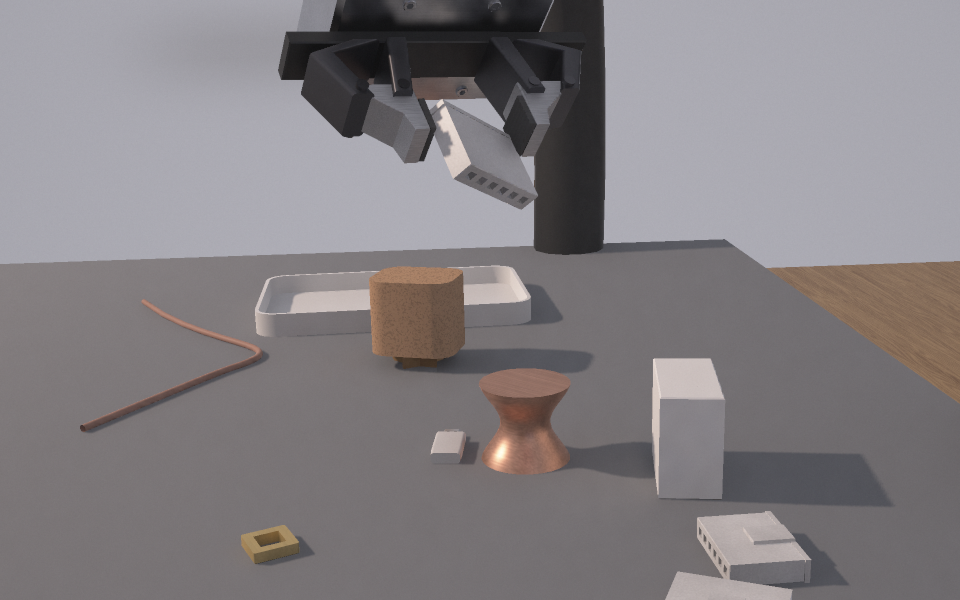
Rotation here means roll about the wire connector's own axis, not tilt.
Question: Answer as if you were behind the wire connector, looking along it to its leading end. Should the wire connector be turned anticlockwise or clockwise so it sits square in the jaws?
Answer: Clockwise
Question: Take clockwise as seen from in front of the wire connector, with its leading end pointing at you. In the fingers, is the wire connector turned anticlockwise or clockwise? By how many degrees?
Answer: 31° clockwise
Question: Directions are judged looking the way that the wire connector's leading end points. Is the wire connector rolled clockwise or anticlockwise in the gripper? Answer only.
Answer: Anticlockwise
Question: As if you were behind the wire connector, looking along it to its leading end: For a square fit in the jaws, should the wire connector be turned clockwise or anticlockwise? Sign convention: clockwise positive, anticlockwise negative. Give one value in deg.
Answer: 31
